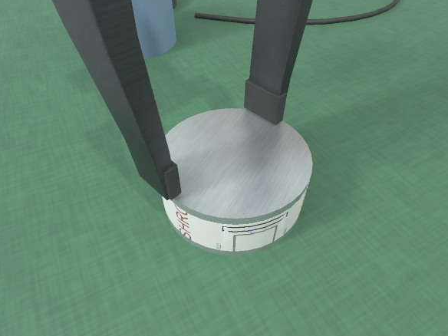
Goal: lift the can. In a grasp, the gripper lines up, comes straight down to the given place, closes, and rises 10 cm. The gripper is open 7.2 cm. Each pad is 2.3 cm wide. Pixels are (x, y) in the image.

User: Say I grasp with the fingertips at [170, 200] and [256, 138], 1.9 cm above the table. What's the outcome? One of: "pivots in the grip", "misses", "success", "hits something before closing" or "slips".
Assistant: hits something before closing
